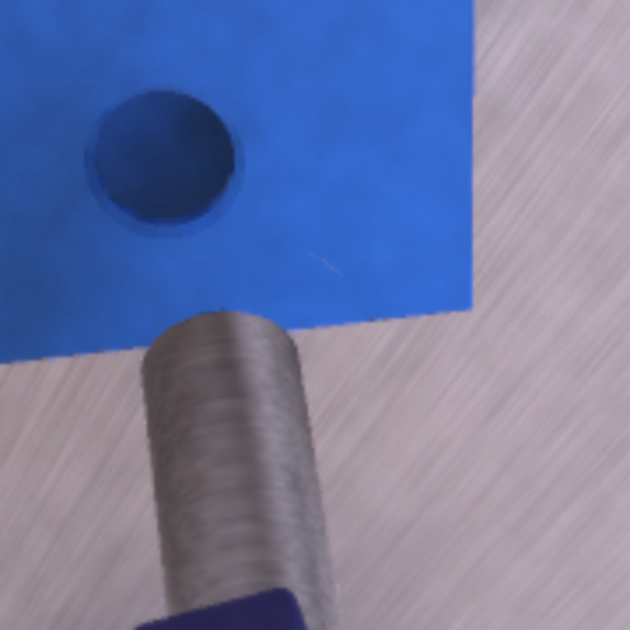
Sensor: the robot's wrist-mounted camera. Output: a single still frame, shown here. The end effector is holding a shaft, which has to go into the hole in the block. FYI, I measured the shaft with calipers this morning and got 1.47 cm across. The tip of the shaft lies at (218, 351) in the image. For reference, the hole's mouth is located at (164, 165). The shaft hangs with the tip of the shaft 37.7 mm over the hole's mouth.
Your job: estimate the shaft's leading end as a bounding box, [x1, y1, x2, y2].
[160, 310, 275, 389]

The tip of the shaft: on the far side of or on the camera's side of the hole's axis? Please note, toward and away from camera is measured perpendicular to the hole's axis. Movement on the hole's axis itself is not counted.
camera's side

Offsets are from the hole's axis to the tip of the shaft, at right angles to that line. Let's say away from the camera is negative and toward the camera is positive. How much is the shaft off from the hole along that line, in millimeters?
+1.7 mm

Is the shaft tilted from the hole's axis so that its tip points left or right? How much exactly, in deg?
left, 3.6°

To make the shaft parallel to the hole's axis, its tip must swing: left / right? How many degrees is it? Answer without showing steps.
right, 3.6°

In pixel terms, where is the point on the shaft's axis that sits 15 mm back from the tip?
(236, 483)

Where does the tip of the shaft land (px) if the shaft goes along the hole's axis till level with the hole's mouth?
(205, 149)

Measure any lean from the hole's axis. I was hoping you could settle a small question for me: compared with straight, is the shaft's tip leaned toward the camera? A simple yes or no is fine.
Yes

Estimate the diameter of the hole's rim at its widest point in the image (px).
142 px

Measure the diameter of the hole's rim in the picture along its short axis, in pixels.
134 px

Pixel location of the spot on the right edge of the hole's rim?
(235, 163)

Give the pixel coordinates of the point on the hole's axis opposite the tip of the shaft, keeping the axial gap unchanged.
(170, 368)
